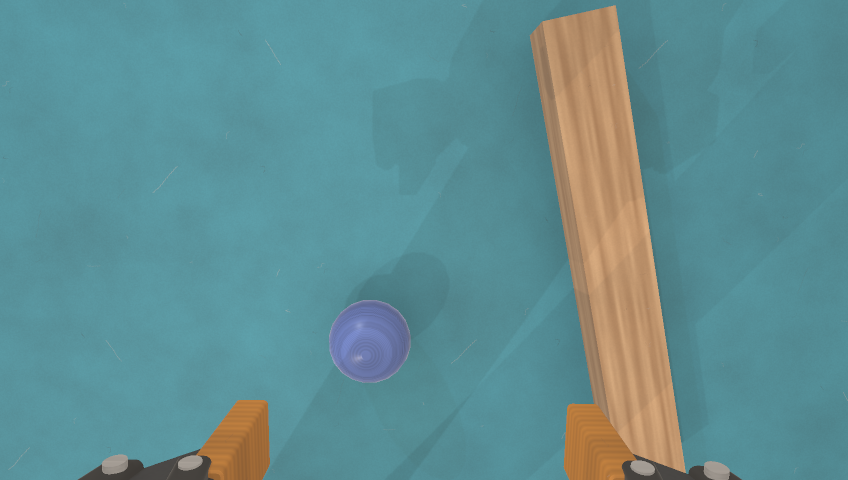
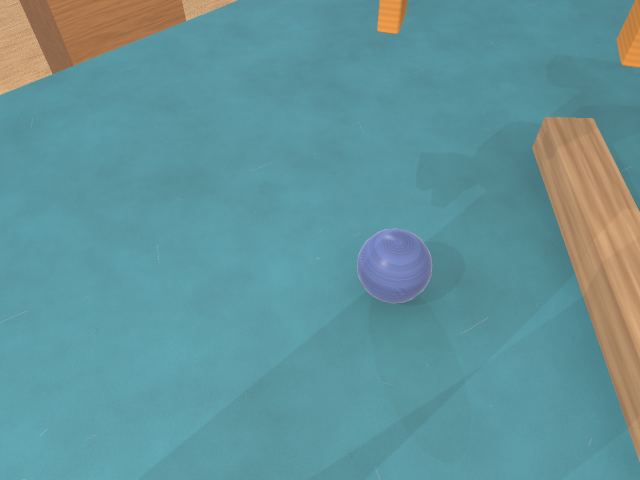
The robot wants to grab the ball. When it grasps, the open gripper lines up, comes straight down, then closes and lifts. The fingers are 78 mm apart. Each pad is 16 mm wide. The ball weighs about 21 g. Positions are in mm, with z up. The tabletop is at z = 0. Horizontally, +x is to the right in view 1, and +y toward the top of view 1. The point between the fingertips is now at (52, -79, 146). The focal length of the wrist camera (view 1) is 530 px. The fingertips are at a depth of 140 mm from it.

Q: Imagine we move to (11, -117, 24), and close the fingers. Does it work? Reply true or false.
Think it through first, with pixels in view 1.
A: Open fingertips: (259, 379) and (415, 381)
Their height above the table: 24 mm
Way in: clear.
The fingers overlap it by 13 mm from their tips.
They only catch its edge, so the first finger pushes it aside.
Answer: false
